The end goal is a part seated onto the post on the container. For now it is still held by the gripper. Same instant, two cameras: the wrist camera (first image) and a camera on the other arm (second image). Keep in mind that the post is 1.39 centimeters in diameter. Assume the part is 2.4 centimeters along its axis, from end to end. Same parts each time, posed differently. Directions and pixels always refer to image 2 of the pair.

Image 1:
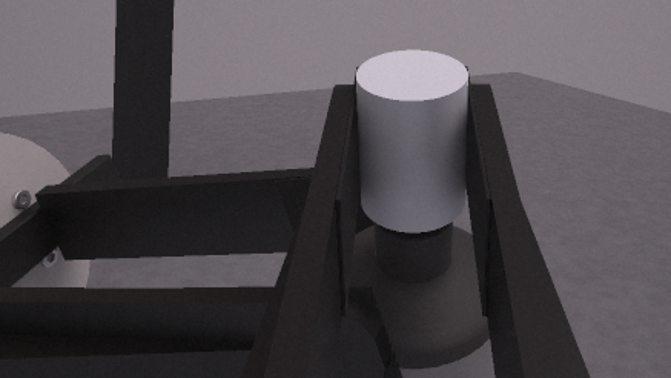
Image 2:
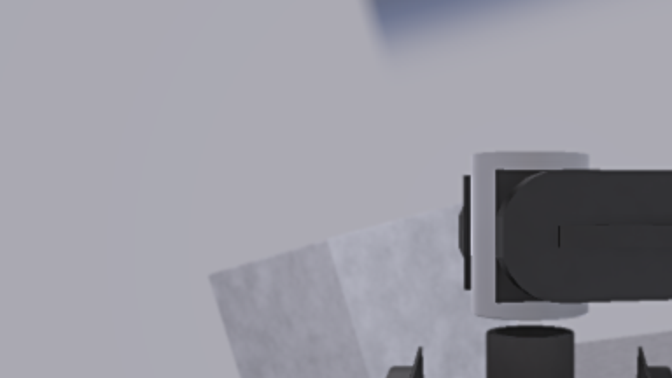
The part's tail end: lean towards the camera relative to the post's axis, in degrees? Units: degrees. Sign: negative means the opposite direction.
0

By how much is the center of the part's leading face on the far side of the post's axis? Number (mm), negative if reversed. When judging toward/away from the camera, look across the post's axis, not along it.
0.0
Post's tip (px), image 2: (530, 331)
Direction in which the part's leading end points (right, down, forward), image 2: [0.00, 1.00, 0.05]

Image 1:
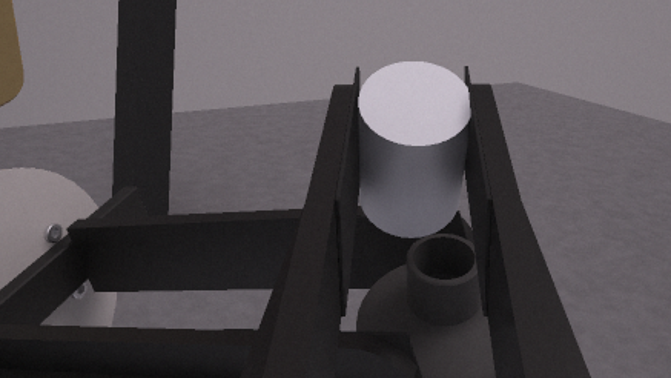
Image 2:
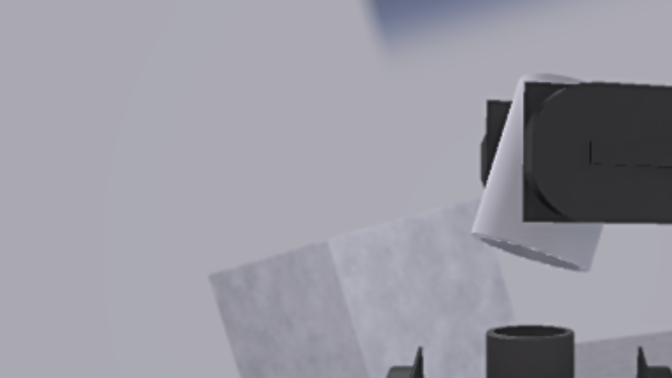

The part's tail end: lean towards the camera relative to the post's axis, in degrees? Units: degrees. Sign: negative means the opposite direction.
-9

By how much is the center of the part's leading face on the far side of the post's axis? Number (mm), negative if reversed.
-6.5
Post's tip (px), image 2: (530, 331)
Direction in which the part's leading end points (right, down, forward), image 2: [-0.29, 0.95, -0.10]

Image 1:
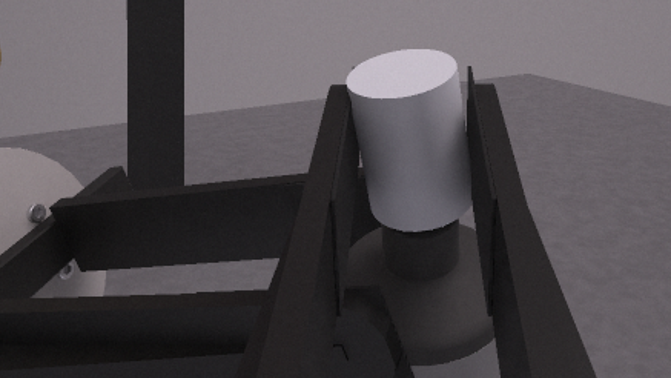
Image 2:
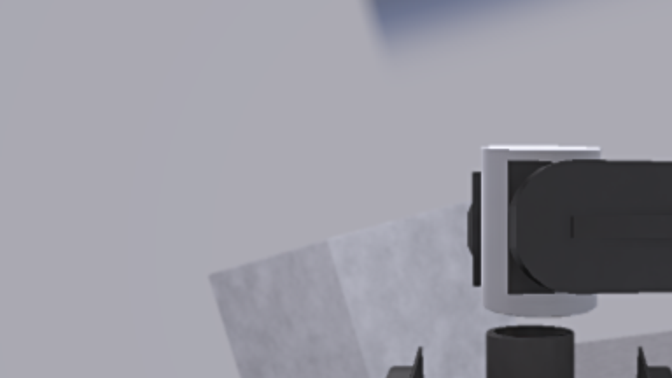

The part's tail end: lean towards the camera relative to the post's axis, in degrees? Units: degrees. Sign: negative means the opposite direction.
6

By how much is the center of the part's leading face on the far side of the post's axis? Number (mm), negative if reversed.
1.3
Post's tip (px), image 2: (530, 331)
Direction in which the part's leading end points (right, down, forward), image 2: [-0.01, 0.99, 0.16]

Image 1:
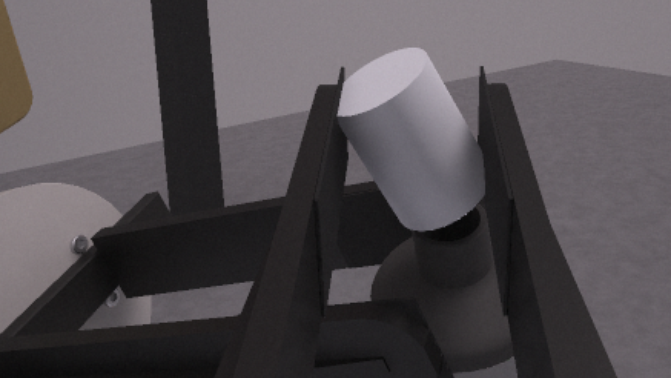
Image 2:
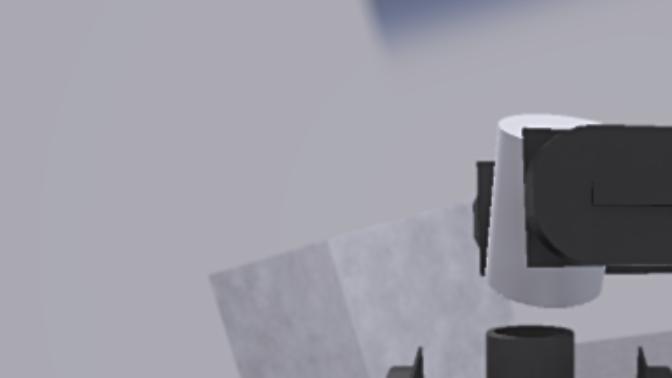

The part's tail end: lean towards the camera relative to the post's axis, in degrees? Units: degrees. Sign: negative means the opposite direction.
19

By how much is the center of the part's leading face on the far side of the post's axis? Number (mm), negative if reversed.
0.8
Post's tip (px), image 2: (530, 331)
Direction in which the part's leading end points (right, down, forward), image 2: [-0.10, 0.92, 0.38]
